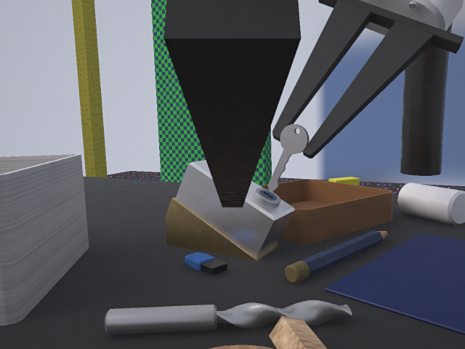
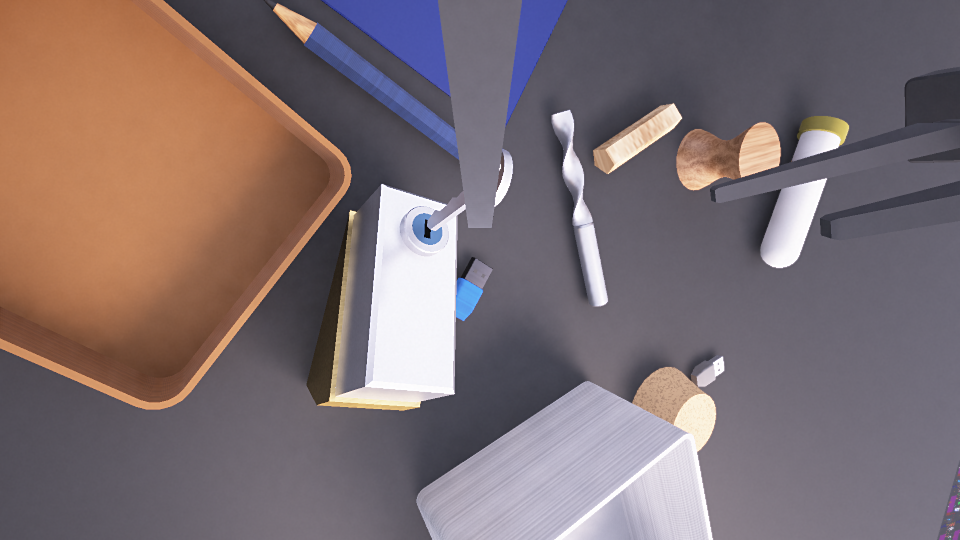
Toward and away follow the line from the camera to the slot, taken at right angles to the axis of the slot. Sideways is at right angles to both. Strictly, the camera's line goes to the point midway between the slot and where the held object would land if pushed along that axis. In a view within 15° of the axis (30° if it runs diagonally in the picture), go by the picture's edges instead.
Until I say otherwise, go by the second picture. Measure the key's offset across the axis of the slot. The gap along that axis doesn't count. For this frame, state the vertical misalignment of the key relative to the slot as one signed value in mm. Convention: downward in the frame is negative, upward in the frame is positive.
+1 mm

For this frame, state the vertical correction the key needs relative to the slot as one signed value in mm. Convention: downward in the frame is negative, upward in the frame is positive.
-1 mm
